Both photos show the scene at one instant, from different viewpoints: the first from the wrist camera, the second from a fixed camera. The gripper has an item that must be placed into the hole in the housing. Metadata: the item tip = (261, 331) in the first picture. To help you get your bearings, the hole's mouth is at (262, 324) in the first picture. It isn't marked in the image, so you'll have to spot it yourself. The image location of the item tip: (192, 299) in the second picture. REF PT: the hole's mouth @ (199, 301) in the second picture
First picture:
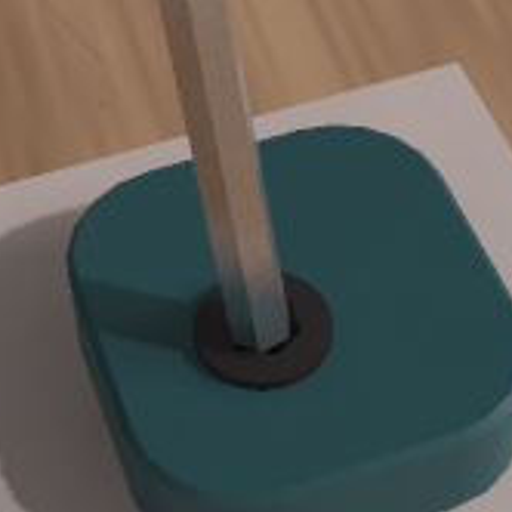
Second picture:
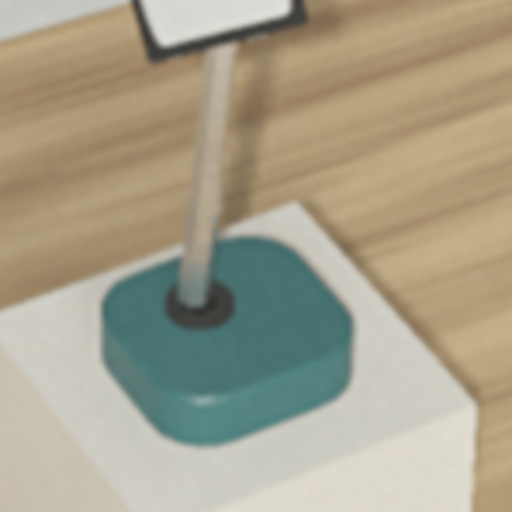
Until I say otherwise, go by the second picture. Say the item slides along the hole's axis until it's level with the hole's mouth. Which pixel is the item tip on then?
(192, 301)

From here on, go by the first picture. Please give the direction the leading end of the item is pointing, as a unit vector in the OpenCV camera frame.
[0.12, 0.76, 0.64]

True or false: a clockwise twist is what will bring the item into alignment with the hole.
False

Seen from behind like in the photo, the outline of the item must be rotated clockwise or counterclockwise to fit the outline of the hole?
counterclockwise

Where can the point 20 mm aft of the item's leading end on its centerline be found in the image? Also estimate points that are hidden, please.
(221, 133)

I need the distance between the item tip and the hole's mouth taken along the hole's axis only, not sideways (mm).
0.5

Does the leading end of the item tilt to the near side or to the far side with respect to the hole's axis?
near side

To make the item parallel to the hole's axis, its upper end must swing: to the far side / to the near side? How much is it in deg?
7° to the near side

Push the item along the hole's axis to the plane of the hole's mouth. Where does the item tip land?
(261, 335)

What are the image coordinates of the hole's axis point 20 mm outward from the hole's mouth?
(255, 147)

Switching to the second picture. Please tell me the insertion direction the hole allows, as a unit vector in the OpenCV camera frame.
[-0.05, 0.83, 0.56]

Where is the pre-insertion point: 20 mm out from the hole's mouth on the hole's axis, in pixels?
(200, 201)

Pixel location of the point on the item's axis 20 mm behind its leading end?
(205, 189)

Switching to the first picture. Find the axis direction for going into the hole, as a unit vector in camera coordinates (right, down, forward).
[0.01, 0.69, 0.72]
